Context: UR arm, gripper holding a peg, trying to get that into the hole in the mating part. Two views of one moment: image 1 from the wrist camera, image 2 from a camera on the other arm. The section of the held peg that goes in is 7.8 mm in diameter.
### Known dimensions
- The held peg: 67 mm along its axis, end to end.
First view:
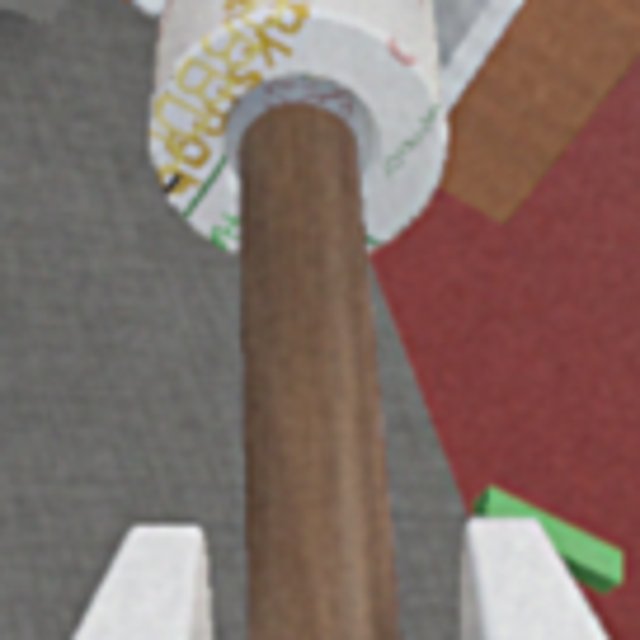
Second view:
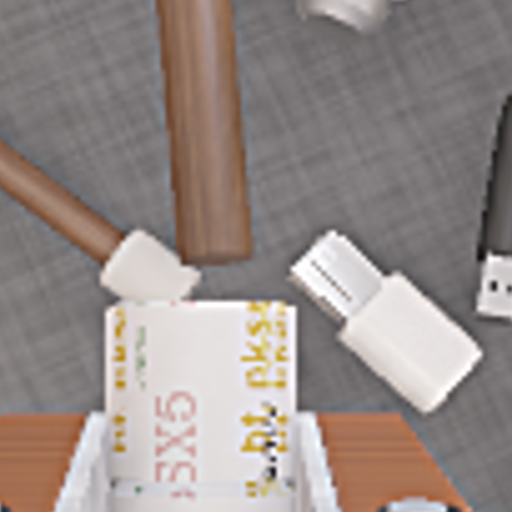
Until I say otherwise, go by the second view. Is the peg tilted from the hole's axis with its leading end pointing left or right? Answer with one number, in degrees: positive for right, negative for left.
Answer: 5

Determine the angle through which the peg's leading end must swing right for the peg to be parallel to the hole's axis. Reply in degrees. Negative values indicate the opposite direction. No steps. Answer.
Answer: -5

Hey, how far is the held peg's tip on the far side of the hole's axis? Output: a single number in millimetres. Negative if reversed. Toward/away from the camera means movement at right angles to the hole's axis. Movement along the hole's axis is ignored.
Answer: -2.2

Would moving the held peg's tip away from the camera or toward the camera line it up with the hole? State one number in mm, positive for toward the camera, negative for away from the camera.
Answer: -2.2

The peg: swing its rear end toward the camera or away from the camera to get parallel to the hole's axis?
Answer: toward

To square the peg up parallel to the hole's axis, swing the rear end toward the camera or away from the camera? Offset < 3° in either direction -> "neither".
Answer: toward
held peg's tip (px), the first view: (297, 153)
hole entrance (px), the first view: (298, 148)
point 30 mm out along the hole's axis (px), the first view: (302, 458)
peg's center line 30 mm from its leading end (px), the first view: (318, 525)
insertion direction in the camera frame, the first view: [-0.02, -0.75, 0.66]
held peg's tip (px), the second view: (216, 259)
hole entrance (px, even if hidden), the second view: (201, 307)
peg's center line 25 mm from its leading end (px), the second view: (195, 18)
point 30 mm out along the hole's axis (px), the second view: (201, 14)
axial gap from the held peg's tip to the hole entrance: 4.7 mm
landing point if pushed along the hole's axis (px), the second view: (216, 306)
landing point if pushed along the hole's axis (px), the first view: (297, 112)

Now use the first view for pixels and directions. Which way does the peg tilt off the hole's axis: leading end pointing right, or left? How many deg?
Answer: left, 2°

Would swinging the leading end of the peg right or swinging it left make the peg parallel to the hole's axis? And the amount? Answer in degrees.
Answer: right, 2°
